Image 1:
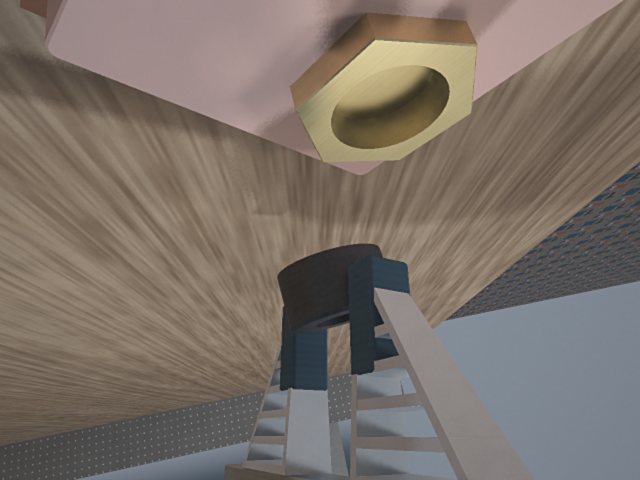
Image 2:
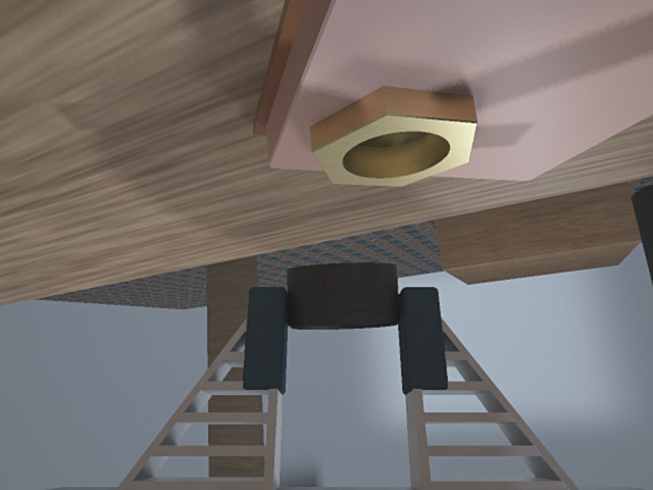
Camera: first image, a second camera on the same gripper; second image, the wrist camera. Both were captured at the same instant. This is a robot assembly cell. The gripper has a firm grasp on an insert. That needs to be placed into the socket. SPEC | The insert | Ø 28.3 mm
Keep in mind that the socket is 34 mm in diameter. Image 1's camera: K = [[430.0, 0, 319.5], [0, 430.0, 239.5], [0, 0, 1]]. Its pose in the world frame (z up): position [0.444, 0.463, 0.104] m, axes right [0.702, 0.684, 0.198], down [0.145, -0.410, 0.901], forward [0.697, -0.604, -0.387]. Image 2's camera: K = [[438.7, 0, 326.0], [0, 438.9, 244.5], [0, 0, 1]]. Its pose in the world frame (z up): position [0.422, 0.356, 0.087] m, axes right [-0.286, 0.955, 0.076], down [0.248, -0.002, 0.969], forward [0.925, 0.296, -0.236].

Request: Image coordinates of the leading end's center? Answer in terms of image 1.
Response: [328, 264]

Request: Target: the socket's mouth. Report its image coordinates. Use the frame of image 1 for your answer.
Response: [389, 112]

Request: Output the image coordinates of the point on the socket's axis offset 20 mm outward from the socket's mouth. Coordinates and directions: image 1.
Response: [409, 171]

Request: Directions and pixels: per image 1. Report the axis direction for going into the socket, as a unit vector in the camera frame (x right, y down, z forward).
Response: [-0.20, -0.90, 0.39]

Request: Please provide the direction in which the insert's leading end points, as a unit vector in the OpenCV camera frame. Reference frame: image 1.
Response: [-0.27, -0.91, 0.30]

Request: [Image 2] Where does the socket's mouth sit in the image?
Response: [395, 157]

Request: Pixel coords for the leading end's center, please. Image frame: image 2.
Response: [341, 268]

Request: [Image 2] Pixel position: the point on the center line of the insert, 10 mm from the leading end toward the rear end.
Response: [343, 307]

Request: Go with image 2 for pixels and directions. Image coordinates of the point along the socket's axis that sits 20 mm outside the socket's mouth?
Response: [402, 217]

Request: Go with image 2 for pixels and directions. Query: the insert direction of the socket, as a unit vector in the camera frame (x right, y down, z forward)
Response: [-0.08, -0.97, 0.24]

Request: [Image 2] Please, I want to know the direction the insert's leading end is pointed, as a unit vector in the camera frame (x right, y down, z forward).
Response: [-0.04, -0.99, 0.14]

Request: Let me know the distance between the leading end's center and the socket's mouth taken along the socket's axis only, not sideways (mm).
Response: 37.6

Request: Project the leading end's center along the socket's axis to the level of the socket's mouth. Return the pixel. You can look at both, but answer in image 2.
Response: [330, 135]

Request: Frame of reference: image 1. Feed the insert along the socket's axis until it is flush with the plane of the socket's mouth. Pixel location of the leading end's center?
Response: [303, 148]

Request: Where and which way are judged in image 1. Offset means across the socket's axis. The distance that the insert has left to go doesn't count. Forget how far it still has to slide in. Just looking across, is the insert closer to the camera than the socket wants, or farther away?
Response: farther away

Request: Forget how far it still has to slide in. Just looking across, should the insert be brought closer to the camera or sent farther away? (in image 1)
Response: closer

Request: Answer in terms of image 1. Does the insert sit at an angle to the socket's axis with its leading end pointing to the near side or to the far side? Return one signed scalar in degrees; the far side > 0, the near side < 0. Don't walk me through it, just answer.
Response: -6

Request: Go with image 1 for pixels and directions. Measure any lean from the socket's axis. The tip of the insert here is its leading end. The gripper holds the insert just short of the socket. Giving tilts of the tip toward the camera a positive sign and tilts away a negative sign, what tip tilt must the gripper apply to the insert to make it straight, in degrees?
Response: -6°
